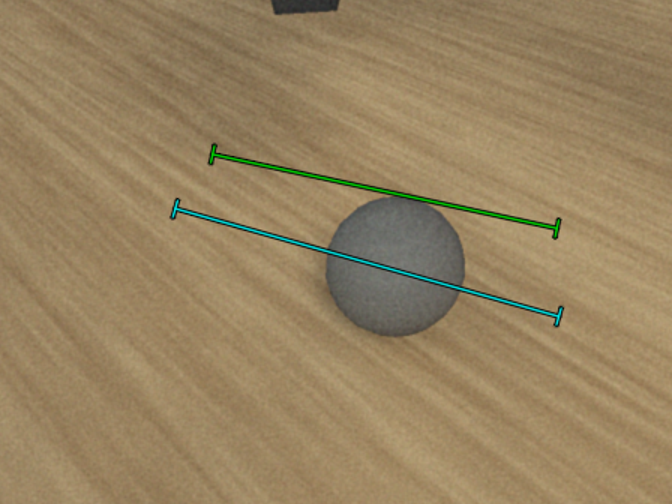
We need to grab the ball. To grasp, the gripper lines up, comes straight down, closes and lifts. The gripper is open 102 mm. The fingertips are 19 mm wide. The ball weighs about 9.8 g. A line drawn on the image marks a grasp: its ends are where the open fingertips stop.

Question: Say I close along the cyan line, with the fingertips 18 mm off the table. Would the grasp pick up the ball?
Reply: Yes.
